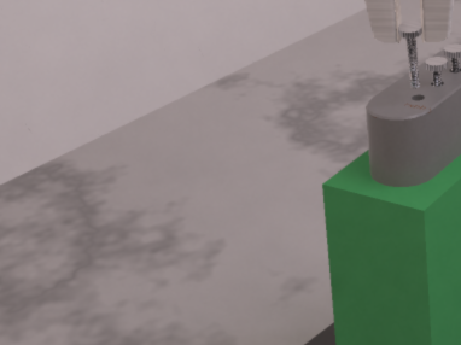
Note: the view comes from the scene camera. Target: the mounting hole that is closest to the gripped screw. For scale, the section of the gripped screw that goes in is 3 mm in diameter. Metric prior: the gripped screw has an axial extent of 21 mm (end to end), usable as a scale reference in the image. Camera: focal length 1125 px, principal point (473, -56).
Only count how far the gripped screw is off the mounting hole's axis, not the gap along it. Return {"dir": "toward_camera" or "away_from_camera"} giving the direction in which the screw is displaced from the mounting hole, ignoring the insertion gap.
{"dir": "toward_camera"}
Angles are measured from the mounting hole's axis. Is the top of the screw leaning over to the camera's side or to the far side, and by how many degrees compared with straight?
To the camera's side, 8 degrees.
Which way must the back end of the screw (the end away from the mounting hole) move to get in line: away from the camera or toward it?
Away from the camera
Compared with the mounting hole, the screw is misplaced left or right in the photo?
Left
